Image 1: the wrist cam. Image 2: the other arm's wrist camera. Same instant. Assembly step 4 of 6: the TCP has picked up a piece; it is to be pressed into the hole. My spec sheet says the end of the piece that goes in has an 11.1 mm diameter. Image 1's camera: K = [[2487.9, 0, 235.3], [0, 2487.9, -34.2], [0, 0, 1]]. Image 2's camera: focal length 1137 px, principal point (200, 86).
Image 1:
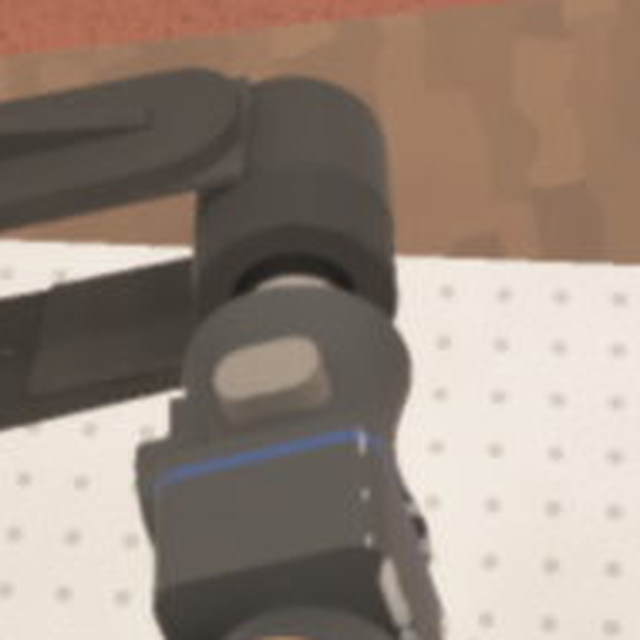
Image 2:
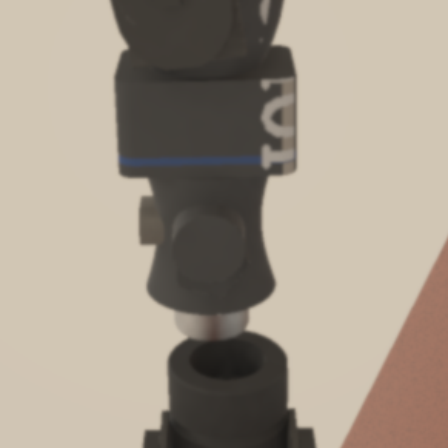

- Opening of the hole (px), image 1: (295, 304)
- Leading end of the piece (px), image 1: (295, 326)
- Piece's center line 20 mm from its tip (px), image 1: (302, 491)
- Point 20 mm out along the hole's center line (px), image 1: (298, 463)
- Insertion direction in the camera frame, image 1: [0.01, -0.51, 0.86]
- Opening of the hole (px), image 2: (227, 358)
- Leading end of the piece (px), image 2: (212, 322)
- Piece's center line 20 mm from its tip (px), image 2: (208, 196)
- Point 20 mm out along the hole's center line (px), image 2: (224, 235)
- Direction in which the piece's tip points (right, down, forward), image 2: [0.03, 0.95, 0.30]
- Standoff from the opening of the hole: 5.7 mm
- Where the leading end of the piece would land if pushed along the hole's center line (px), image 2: (212, 356)
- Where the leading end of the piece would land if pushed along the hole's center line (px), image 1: (294, 284)

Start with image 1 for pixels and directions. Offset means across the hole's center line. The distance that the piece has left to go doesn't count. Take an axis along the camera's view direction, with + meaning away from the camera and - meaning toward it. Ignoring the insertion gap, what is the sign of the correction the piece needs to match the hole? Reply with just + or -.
+

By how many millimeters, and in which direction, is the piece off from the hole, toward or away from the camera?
2.2 mm toward the camera
